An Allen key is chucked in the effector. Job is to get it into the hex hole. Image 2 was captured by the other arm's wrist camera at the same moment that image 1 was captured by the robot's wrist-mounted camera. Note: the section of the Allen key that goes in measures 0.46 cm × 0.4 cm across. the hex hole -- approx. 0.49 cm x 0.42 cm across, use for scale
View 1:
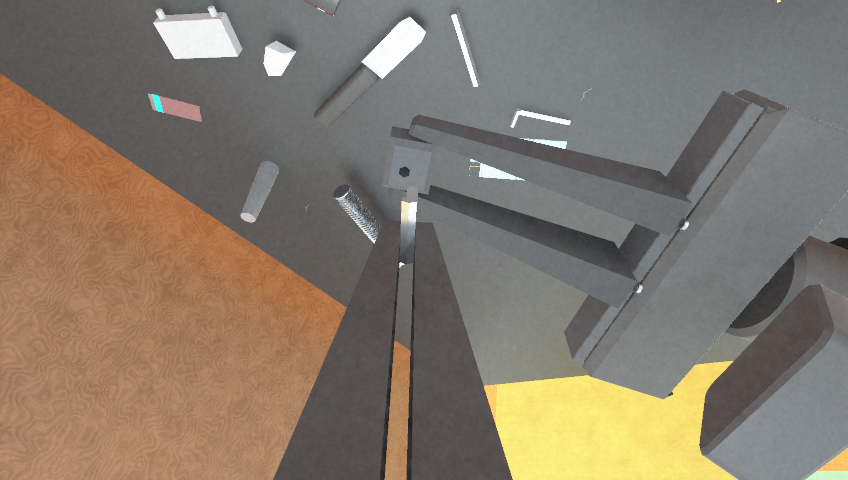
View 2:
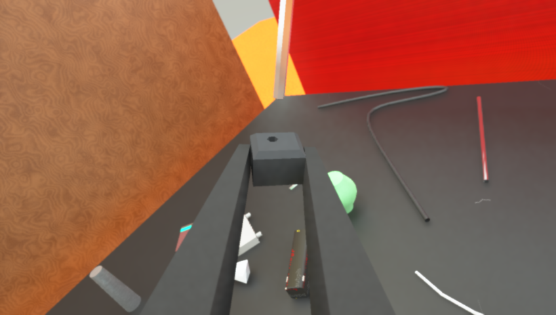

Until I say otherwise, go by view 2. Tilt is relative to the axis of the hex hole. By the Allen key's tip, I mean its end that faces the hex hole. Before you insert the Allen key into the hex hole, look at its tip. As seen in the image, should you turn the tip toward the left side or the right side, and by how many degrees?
The right side, 2 degrees
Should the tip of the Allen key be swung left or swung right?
It should be swung right.
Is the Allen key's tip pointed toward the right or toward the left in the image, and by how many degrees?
Toward the left, 2°
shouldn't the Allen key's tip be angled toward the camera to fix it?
no
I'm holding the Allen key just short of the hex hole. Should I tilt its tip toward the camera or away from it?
Away from the camera.
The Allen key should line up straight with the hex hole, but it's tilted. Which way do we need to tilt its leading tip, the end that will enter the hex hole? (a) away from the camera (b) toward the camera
a
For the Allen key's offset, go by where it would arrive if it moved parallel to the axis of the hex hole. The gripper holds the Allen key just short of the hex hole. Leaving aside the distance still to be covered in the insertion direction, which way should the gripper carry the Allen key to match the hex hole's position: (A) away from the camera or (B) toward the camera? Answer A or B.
A
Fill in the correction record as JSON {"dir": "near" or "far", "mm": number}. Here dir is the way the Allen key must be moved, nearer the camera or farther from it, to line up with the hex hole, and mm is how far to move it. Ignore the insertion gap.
{"dir": "far", "mm": 3}
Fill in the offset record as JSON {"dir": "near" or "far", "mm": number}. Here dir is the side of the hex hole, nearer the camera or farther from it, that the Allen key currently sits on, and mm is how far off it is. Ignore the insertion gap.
{"dir": "near", "mm": 3}
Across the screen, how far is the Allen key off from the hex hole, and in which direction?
2 mm to the right
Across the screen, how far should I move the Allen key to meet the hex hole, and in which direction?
2 mm to the left
